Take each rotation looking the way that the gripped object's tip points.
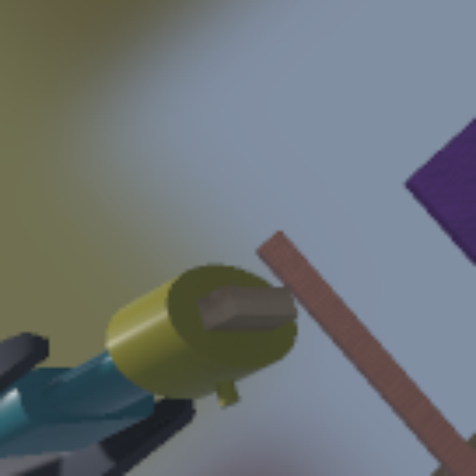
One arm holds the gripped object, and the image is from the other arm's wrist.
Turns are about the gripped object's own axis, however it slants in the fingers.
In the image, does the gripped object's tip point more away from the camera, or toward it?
Toward
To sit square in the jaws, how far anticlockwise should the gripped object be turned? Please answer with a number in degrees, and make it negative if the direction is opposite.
21
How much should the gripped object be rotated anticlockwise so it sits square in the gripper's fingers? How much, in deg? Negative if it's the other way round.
21
